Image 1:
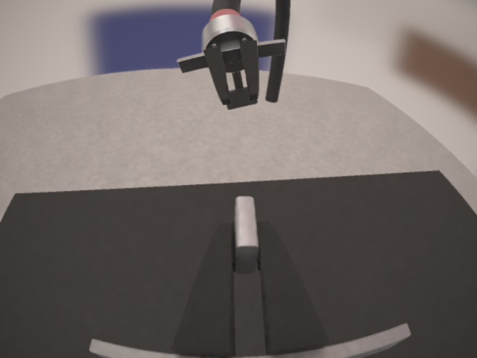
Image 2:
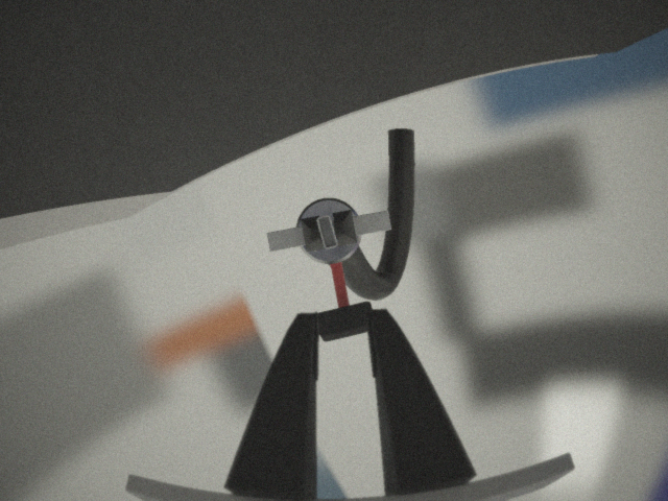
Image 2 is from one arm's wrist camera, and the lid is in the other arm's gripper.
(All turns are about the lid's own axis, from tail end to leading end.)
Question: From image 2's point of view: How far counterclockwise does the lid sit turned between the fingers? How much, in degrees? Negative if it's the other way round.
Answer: +5
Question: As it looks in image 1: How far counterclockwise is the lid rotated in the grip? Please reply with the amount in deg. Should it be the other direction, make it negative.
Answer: -5
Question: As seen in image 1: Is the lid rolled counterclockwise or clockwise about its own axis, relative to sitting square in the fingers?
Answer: Clockwise
